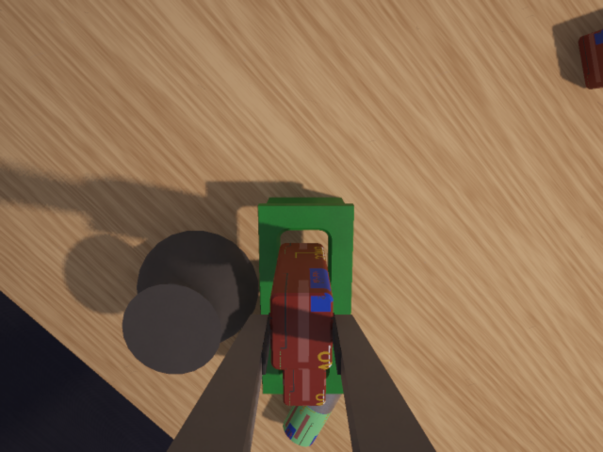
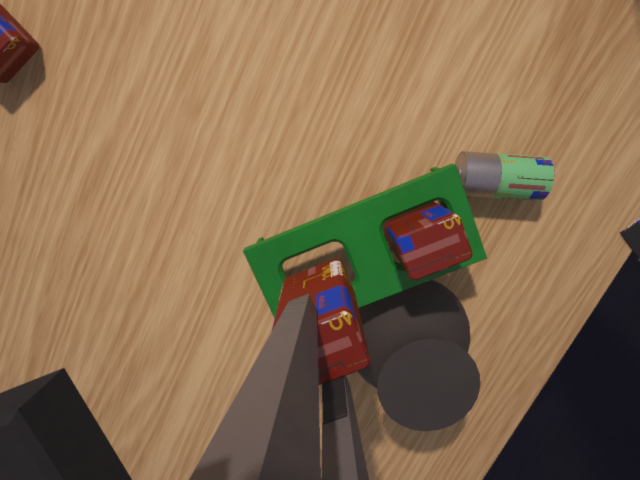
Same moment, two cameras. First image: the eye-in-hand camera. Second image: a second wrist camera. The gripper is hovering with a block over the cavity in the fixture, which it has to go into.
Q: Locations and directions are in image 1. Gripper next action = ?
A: It's lined up and straight, so slide it straight in.
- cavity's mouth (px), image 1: (304, 261)
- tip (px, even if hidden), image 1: (301, 270)
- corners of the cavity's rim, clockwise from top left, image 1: (279, 231), (328, 231), (327, 290), (280, 290)
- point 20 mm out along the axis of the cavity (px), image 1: (304, 273)
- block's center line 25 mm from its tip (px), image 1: (301, 288)
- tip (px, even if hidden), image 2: (319, 288)
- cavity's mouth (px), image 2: (319, 275)
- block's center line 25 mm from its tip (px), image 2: (319, 306)
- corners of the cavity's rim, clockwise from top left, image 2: (278, 264), (340, 239), (359, 285), (298, 309)
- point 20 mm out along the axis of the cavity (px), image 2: (318, 287)
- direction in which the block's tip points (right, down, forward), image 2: [0.00, -0.23, 0.97]
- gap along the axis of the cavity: 17.3 mm
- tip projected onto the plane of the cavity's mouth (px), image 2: (319, 277)
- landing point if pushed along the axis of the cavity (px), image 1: (301, 261)
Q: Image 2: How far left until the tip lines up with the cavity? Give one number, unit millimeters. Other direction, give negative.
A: 0.3
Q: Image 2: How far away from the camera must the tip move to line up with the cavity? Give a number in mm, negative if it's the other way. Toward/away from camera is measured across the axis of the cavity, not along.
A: -1.5
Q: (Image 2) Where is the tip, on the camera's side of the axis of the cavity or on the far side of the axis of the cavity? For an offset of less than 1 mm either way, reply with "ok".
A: far side
